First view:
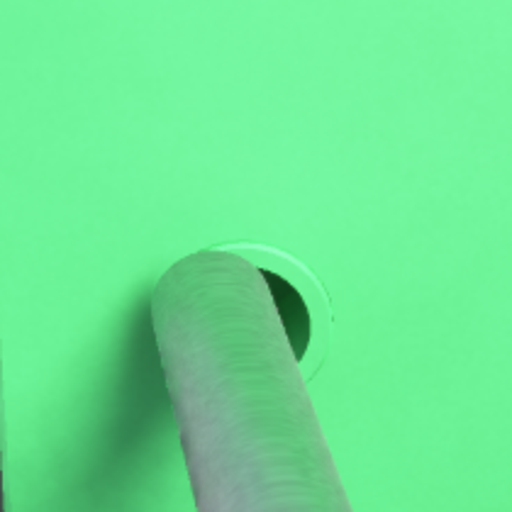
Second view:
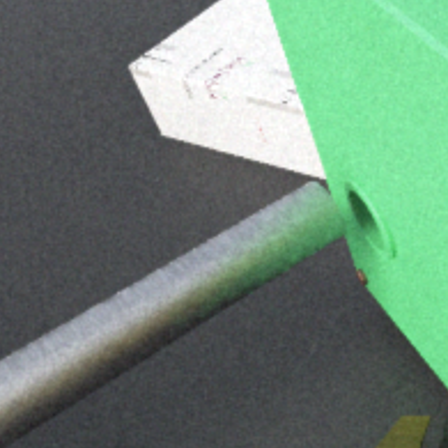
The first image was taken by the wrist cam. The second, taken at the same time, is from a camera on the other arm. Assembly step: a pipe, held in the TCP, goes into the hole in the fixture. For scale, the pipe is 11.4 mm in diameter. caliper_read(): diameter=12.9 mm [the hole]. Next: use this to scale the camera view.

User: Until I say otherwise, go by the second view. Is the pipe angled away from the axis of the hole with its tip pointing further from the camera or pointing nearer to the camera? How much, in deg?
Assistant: Further, 6 degrees
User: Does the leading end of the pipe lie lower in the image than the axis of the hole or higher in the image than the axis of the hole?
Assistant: Higher
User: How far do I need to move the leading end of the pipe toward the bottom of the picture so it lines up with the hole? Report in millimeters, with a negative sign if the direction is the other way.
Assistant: +5.3
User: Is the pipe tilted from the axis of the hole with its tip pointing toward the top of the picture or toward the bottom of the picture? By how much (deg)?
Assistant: Up, 5 degrees
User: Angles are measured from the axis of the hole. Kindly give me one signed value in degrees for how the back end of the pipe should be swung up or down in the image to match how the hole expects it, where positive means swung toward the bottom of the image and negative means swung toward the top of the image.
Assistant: -5°
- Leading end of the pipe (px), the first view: (211, 306)
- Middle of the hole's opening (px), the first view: (244, 327)
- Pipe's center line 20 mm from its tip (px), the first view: (237, 392)
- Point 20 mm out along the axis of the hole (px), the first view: (241, 413)
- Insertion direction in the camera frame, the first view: [-0.05, -0.41, 0.91]
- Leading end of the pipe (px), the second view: (328, 207)
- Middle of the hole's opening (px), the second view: (366, 220)
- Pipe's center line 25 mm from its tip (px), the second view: (202, 283)
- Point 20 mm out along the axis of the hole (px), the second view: (266, 271)
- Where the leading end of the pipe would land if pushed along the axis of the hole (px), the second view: (354, 195)
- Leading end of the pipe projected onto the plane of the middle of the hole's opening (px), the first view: (212, 286)
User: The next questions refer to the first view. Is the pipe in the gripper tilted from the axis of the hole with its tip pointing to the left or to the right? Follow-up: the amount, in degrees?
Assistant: Left, 8 degrees
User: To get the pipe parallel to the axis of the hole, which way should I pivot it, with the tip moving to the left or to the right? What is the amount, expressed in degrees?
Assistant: Right, 8 degrees
